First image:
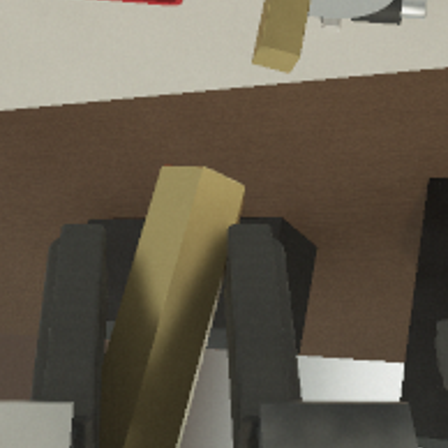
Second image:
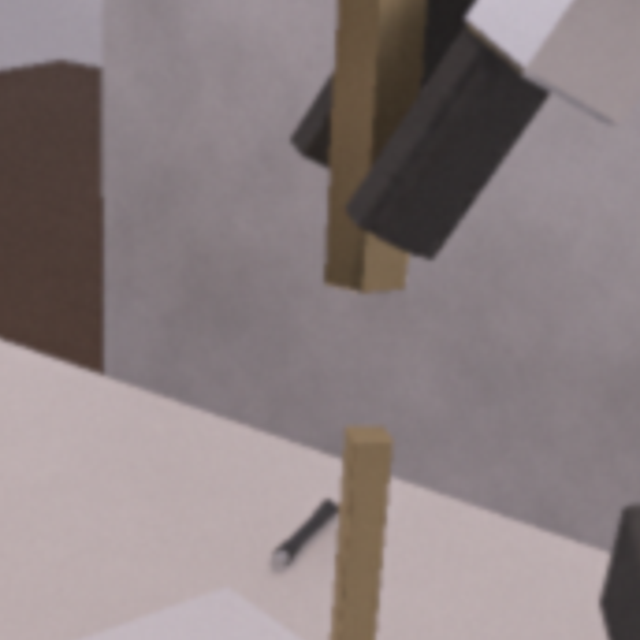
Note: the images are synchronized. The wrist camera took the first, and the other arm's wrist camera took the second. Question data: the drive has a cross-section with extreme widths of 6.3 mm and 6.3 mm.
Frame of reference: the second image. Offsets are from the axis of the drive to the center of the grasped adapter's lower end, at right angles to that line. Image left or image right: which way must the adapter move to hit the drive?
Image right

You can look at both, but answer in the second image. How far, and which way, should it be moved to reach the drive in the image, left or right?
2.3 mm right

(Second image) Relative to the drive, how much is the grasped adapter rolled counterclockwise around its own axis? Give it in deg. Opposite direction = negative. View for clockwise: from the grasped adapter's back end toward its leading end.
11

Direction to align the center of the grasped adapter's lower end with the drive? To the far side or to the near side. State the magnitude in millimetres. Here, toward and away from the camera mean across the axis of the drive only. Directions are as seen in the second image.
near side, 6.4 mm

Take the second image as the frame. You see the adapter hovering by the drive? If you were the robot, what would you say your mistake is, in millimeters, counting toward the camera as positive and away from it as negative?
-6.4 mm

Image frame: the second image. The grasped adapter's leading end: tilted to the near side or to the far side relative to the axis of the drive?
near side

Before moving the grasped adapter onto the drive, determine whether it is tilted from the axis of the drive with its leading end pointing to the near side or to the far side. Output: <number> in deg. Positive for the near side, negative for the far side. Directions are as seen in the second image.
3
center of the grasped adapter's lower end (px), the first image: (203, 184)
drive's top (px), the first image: (275, 59)
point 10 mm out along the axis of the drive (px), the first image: (264, 117)
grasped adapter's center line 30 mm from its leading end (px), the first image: (147, 383)
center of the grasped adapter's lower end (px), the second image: (366, 281)
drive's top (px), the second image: (368, 434)
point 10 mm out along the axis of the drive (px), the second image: (373, 374)
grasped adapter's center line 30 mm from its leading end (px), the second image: (377, 80)
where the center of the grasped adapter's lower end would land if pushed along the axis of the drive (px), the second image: (355, 416)
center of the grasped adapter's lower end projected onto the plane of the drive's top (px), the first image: (232, 49)
